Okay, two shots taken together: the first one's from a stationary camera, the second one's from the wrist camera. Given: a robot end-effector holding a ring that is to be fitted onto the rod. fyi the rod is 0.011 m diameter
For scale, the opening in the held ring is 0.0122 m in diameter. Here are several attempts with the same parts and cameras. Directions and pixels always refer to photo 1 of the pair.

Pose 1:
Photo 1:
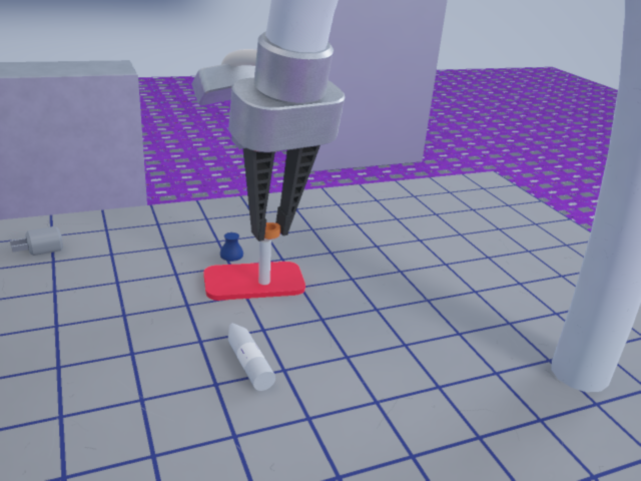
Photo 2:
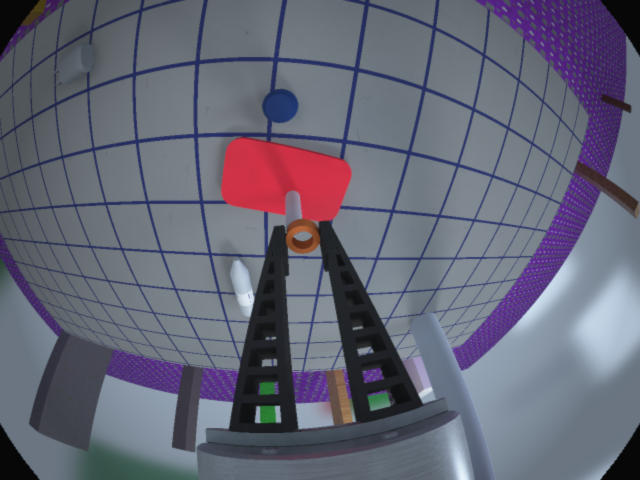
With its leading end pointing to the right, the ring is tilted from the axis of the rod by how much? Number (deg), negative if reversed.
3

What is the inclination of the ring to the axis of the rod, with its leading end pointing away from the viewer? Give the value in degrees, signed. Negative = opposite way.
1
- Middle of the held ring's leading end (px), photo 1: (269, 234)
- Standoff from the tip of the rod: 4.5 mm

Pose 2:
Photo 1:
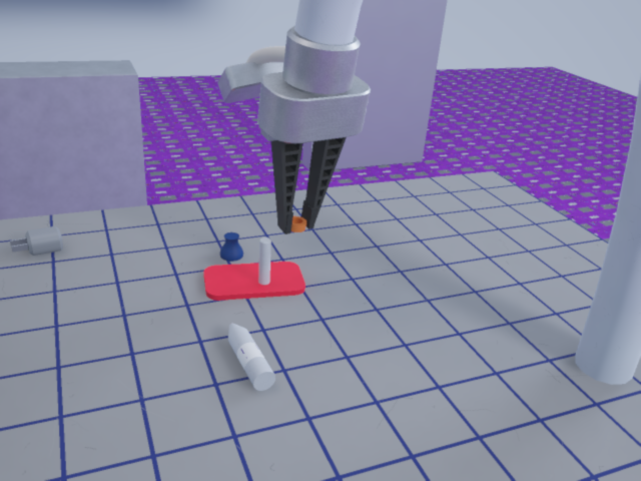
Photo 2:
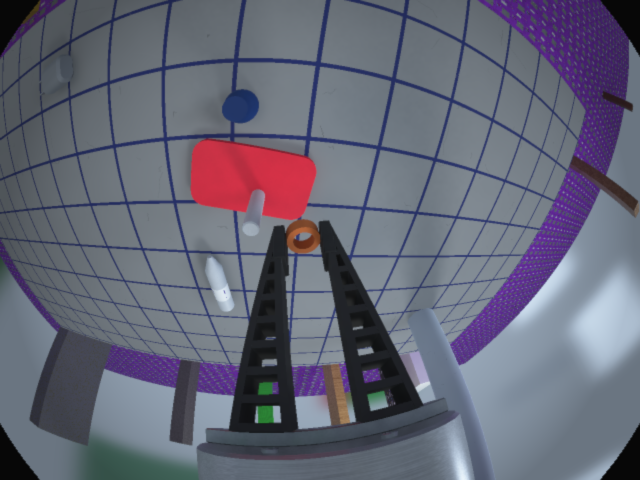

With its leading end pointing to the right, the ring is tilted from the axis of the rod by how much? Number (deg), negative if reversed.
-4

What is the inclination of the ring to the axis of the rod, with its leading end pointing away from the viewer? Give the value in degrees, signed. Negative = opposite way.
0
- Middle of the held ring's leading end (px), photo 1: (295, 228)
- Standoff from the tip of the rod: 6.6 mm

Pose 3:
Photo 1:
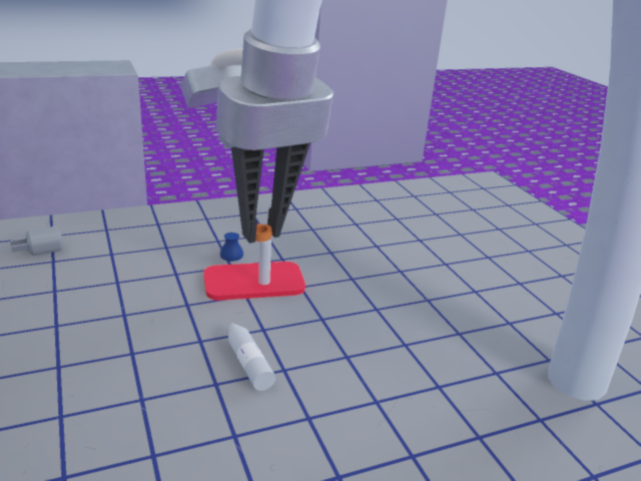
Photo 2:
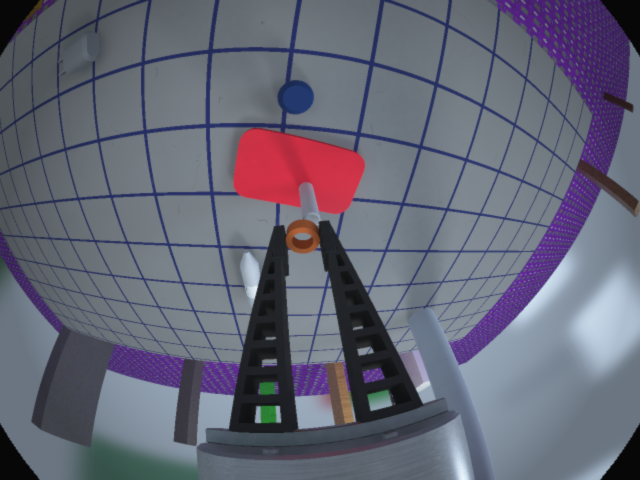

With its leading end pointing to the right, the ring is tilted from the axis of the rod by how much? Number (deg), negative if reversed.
3

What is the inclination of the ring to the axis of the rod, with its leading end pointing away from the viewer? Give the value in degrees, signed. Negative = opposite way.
4
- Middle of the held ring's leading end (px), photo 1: (261, 236)
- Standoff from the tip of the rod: 6.5 mm

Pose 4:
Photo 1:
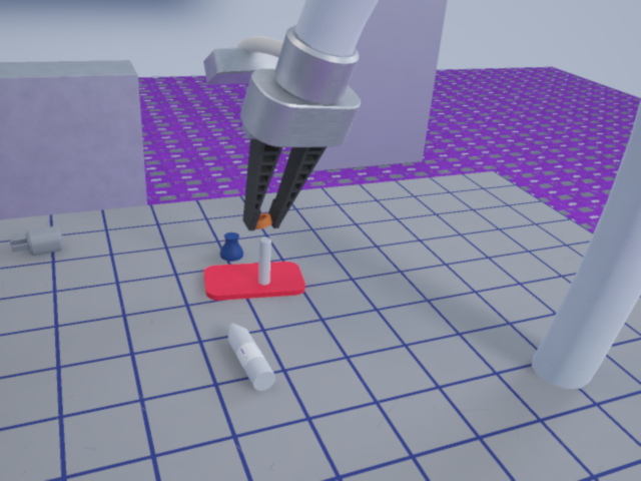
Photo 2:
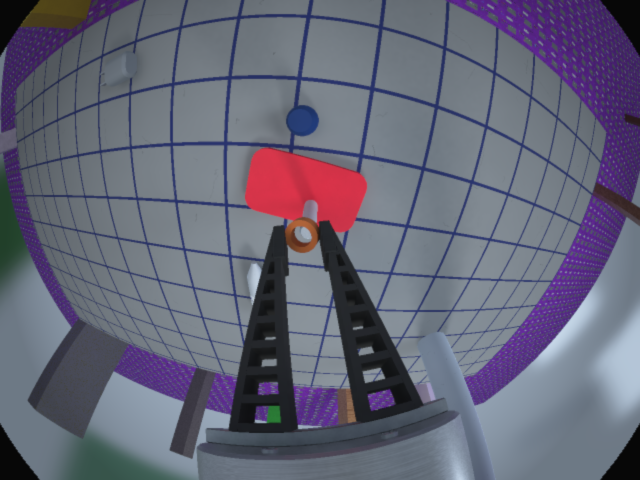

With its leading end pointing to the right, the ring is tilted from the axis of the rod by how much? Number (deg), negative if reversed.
15

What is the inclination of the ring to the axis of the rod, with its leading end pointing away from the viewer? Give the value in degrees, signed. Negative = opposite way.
-6
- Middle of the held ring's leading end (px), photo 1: (262, 225)
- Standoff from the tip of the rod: 12.8 mm

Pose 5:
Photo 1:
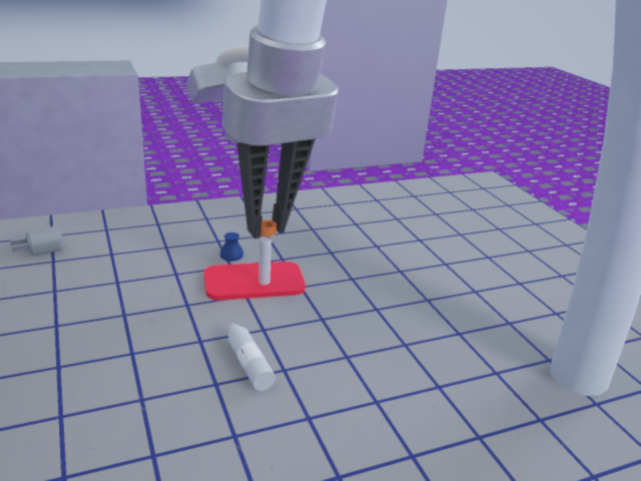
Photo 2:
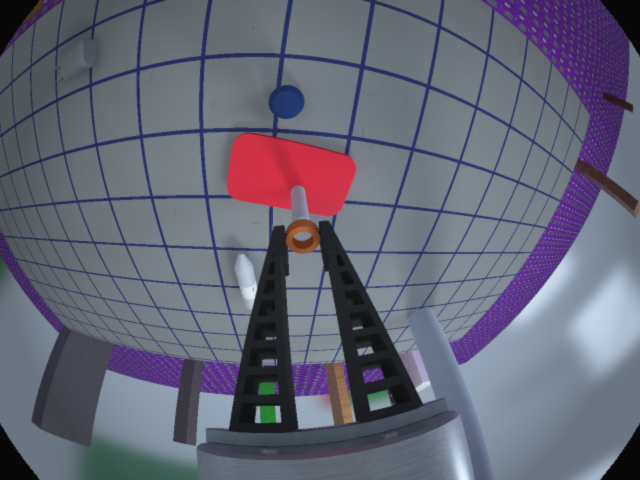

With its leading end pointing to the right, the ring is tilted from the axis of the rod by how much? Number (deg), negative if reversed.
0

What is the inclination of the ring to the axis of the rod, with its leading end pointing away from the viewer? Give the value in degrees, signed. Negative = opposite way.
0
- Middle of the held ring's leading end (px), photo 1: (265, 232)
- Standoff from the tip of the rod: 8.3 mm

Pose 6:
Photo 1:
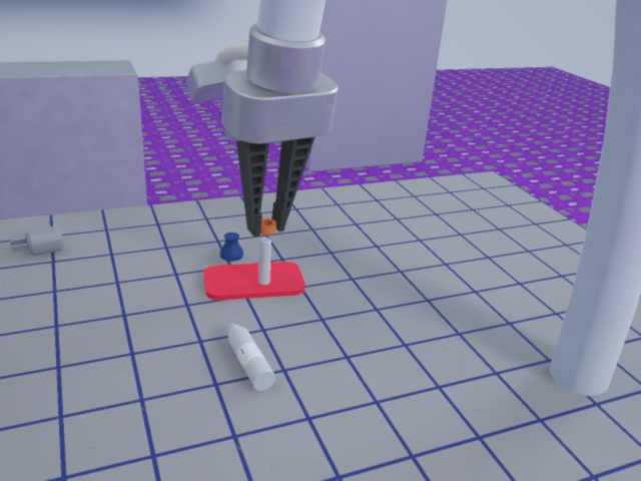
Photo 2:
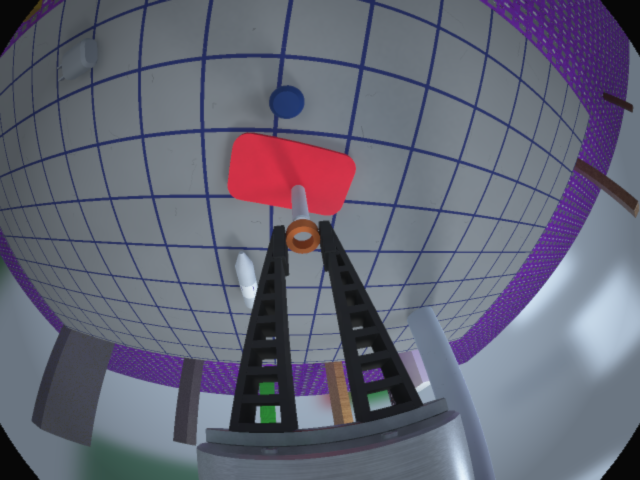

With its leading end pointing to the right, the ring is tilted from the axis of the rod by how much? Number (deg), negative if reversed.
0

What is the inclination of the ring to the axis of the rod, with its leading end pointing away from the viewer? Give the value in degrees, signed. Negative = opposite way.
0
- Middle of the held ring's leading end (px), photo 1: (265, 230)
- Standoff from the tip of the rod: 9.9 mm
